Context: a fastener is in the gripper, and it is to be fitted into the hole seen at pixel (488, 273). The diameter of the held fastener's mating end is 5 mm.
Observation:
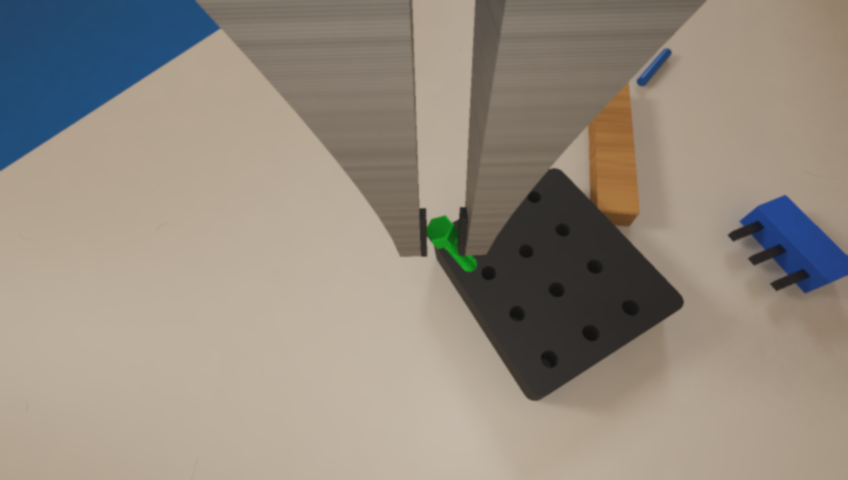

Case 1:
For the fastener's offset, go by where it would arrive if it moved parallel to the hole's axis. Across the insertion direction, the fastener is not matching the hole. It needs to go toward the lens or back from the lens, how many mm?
Back from the lens, 9.7 mm.
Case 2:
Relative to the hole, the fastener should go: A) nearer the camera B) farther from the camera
B
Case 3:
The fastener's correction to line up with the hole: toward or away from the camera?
Away
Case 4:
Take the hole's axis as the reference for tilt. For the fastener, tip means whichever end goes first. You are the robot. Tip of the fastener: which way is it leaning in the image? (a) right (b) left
a
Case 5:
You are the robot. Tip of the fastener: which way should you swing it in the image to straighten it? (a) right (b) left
b
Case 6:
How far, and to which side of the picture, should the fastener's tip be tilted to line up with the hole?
19° to the left
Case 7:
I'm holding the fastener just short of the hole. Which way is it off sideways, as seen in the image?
Left.
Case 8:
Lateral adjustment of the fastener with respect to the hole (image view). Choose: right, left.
Right
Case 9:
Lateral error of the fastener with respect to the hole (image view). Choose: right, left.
Left
